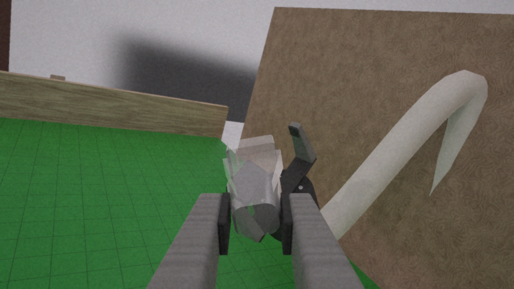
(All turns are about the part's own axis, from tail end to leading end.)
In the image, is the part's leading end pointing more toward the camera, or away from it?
Away
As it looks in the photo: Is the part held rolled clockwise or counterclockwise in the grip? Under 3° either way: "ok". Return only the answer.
Counterclockwise
